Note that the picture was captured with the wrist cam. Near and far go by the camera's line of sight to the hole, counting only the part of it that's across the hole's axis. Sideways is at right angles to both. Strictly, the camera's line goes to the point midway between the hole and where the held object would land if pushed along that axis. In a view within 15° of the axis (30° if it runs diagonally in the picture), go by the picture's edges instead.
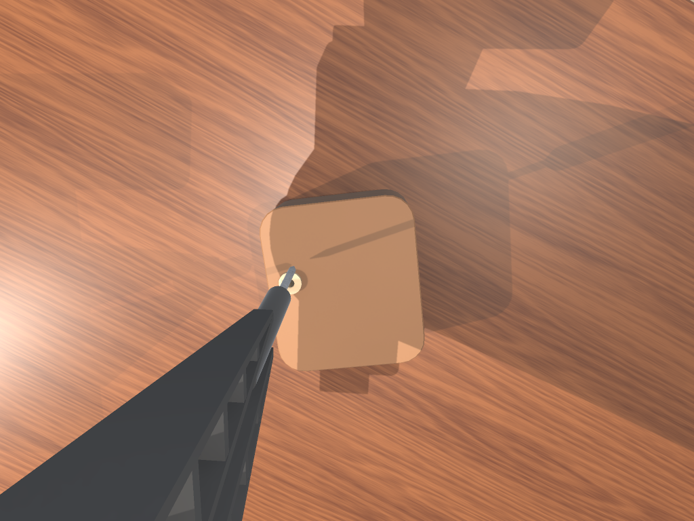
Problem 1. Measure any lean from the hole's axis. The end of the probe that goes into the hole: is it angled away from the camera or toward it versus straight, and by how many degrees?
Toward the camera, 2.5°
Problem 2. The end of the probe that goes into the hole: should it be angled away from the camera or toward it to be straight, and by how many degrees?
Away from the camera, 2.5°
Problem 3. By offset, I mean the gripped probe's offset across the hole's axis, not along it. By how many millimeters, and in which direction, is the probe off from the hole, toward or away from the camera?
9 mm toward the camera
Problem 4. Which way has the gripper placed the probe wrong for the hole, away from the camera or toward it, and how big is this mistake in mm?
Toward the camera, 9 mm.
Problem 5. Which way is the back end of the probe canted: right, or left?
It's canted right.
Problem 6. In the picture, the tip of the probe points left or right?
left
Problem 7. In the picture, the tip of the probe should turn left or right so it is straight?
right
